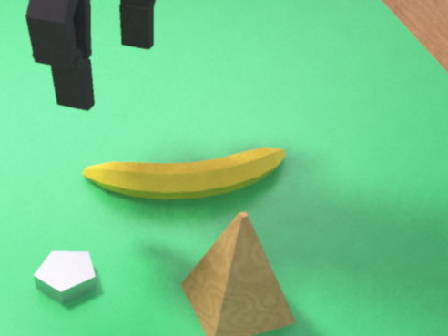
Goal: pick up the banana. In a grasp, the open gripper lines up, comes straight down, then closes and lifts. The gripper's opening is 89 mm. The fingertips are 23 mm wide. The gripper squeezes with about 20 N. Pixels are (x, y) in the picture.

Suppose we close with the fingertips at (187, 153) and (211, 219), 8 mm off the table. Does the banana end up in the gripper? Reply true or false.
true
